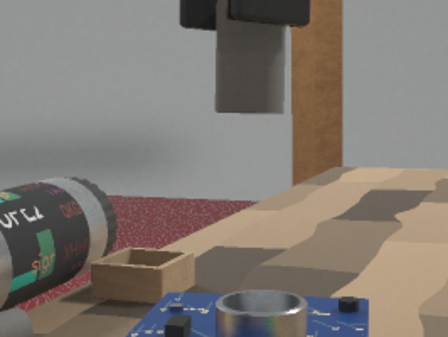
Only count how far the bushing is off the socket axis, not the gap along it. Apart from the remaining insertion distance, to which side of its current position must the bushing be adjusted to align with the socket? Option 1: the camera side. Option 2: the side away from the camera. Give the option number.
1
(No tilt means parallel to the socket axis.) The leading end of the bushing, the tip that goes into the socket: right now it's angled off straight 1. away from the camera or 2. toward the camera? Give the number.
2
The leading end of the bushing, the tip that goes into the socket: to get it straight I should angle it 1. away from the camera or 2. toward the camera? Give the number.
1
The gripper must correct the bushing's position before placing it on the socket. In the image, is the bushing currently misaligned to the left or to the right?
To the left
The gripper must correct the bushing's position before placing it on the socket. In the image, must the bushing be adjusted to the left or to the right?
To the right
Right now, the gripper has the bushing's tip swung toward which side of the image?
Left
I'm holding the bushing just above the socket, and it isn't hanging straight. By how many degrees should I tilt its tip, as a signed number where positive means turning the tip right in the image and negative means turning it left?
2°
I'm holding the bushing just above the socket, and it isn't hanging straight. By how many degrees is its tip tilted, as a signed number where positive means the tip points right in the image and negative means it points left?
-2°
